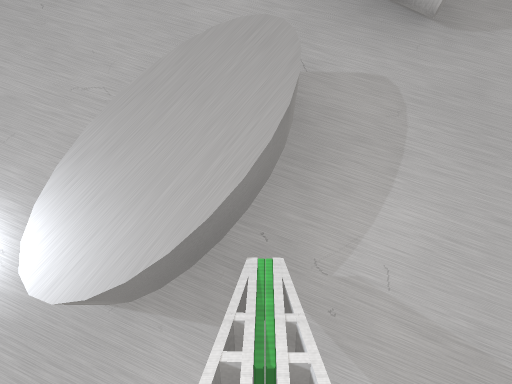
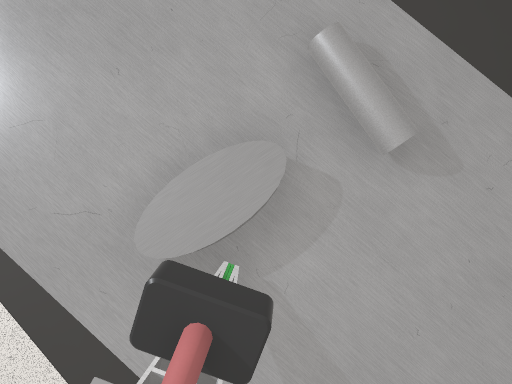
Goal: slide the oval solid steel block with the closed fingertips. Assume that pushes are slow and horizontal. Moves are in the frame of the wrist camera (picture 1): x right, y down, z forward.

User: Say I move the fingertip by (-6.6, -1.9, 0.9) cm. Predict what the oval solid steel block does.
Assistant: It slides, and turns clockwise by about 35° (seen from above).

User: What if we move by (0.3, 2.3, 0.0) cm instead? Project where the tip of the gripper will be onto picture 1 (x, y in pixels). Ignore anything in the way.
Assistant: (274, 338)

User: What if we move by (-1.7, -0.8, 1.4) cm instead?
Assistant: (221, 242)

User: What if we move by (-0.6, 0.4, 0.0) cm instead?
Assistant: (248, 284)
